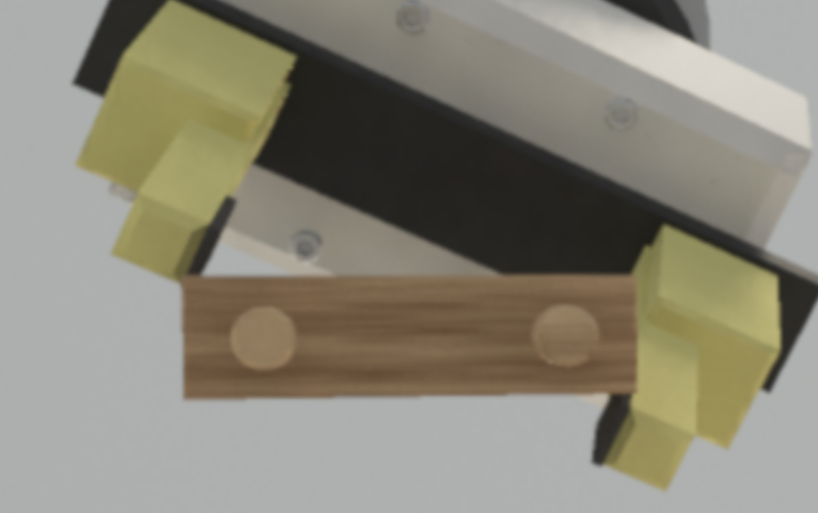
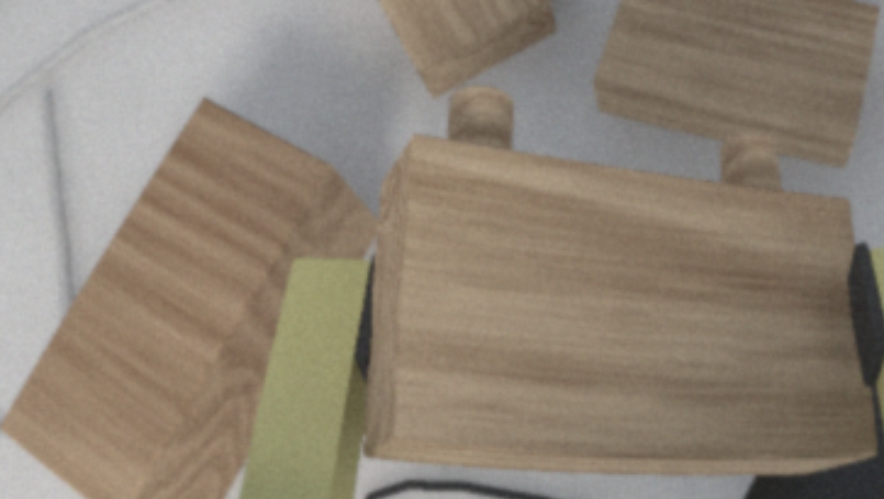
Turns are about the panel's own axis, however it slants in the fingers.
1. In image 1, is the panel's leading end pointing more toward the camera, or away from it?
Toward
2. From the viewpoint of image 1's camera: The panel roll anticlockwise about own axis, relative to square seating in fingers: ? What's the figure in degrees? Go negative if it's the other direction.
+24.7
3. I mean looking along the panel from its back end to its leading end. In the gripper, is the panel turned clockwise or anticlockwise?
Clockwise
